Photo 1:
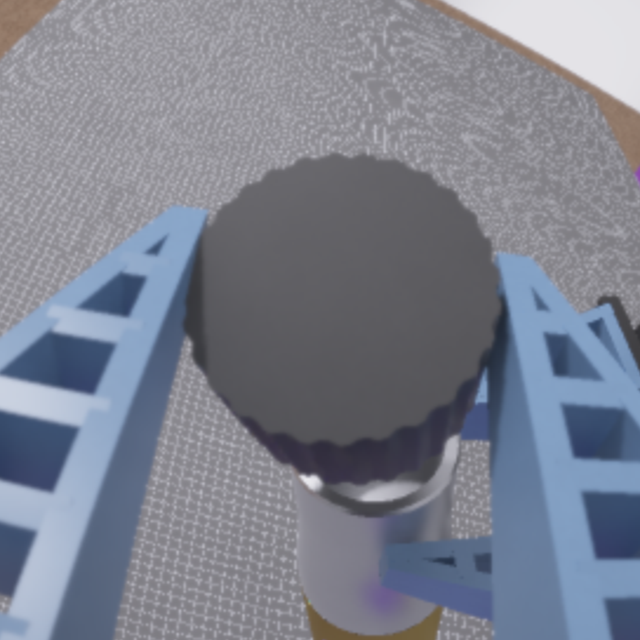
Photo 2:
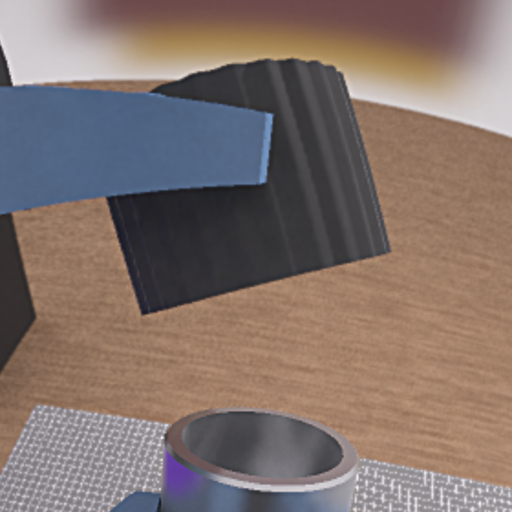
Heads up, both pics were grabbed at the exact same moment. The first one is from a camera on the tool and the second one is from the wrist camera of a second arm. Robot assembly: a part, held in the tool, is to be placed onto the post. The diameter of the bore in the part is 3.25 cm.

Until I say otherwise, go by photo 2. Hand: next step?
Swing the part's tail end 22° to the right and 5° toward the viewer, pivoting on its leading end. Move the part 3 mm to the right and 3 mm toward the viewer. Then push it straight on.
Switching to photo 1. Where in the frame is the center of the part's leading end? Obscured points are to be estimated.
[355, 362]
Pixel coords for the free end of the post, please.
[374, 440]
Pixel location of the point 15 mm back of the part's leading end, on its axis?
[346, 324]
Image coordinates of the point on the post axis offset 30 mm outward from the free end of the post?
[374, 321]
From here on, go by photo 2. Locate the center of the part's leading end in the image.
[265, 279]
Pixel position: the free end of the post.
[263, 440]
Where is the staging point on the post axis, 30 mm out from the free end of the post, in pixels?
[289, 245]
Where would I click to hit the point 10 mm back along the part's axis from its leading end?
[247, 214]
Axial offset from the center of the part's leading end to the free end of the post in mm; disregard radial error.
24 mm
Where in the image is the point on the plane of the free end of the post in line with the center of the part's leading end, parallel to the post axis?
[246, 431]
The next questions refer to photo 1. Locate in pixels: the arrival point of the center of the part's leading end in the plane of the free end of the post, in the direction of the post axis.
[358, 453]
